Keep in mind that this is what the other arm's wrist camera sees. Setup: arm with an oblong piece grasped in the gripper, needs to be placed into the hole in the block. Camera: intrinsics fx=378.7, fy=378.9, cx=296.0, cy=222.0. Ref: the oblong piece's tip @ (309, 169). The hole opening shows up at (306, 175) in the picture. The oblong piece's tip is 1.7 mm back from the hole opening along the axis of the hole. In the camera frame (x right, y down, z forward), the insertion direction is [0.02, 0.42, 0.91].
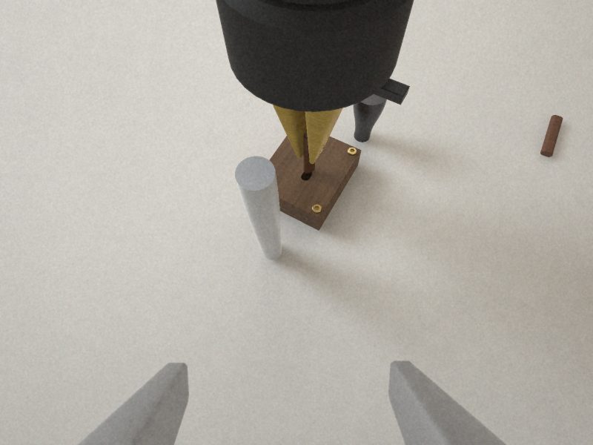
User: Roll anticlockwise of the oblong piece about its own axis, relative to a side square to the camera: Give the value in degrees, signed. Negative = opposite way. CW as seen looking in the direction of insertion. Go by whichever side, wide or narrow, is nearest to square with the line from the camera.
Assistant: +34
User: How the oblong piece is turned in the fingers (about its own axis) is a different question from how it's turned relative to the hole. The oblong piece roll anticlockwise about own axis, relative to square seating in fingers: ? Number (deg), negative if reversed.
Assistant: -27
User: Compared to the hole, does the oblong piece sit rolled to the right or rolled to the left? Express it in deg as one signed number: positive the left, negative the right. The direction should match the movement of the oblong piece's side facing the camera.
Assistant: +27
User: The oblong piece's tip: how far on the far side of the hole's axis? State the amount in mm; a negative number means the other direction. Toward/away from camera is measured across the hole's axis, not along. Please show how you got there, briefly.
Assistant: Bottom at (309, 169), hole at (306, 175)
Gap along the axis ≈ 1.7 mm
Pushed straight in, it lands at (309, 170)
Its miss has a component of 4.4 px further from the camera
Scale that way ≈ 1.12 px/mm
Offset = 4.4 / 1.12 = 3.9 mm
Answer: +3.9
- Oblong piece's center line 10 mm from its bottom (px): (309, 162)
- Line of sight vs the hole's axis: 32 degrees
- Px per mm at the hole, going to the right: 1.3
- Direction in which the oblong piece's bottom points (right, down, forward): [0.02, 0.42, 0.91]
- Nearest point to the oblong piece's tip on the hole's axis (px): (306, 173)
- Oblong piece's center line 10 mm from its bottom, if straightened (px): (309, 161)
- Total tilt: 0 degrees
